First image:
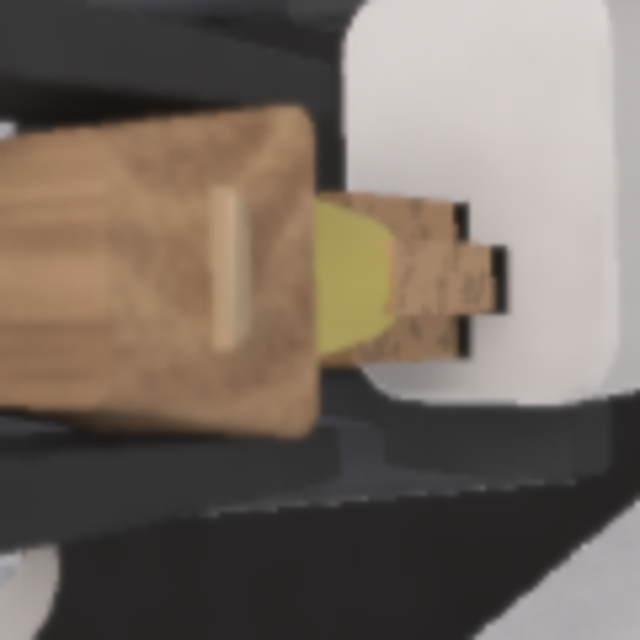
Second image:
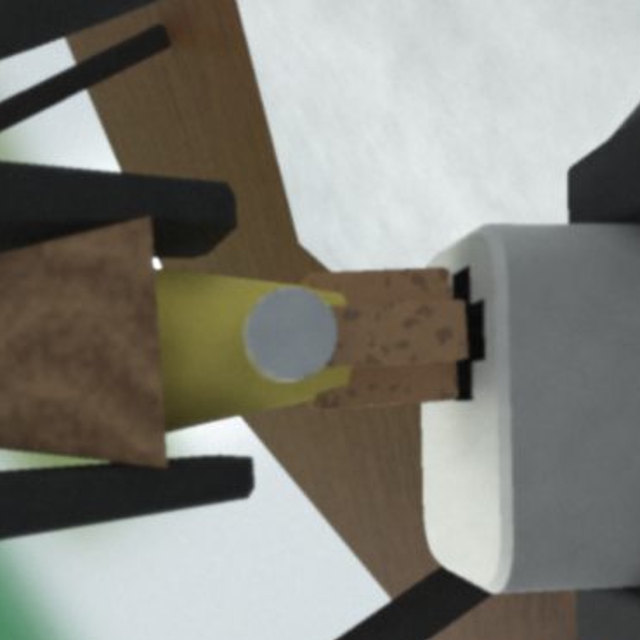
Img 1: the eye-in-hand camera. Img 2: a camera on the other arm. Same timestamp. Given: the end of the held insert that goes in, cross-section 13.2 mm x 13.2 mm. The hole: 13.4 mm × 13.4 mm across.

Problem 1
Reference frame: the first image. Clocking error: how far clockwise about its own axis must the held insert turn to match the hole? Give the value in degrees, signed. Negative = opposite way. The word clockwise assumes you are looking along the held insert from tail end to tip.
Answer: 0.9
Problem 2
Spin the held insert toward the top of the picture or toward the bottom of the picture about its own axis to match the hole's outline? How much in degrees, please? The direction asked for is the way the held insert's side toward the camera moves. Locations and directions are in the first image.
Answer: 0.9 degrees down
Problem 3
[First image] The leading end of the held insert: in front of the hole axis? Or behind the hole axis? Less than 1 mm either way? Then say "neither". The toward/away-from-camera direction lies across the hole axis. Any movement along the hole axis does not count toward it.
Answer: neither
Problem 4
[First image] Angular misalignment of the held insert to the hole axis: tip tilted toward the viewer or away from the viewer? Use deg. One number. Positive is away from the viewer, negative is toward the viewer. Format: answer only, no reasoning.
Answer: -0.8
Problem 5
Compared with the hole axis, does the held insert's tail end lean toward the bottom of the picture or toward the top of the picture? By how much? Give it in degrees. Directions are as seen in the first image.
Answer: 2.4 degrees up
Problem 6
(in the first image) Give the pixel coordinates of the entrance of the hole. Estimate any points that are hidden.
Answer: [441, 281]
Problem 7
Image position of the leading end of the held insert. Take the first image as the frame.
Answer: [429, 281]
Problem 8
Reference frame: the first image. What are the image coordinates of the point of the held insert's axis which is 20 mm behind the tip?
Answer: [272, 277]
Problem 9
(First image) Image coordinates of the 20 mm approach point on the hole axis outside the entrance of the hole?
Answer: [291, 288]
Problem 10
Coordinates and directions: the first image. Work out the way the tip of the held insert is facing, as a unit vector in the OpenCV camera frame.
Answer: [0.52, -0.01, 0.85]
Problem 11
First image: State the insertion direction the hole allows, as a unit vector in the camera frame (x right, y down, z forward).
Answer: [0.51, -0.05, 0.86]
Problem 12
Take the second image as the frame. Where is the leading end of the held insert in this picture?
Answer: [445, 336]
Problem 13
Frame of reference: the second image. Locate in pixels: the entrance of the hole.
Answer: [462, 335]
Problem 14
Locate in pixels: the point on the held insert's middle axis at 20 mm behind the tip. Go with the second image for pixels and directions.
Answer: [249, 346]
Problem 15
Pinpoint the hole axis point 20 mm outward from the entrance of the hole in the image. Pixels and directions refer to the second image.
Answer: [266, 337]
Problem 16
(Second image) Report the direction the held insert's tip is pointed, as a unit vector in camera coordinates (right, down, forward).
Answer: [0.99, -0.07, 0.15]
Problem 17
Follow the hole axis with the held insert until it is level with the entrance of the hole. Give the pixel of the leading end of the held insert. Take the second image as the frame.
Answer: [462, 336]
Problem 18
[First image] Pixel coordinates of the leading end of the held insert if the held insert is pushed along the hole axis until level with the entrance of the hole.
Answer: [441, 280]
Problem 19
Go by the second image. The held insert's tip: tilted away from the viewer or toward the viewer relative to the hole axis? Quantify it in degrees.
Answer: 1.1 degrees away
